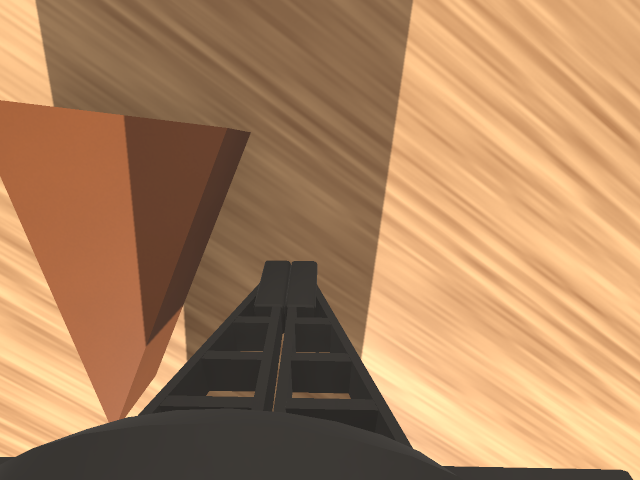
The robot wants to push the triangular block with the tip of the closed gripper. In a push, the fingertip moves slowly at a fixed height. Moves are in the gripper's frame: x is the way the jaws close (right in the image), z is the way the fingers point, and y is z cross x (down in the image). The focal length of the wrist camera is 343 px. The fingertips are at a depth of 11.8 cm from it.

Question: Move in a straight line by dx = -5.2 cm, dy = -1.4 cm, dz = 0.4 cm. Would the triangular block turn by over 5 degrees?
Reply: No

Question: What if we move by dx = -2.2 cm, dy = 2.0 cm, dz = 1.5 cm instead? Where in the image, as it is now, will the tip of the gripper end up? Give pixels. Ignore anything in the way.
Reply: (241, 290)

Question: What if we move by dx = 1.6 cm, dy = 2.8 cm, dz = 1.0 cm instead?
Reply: (334, 314)
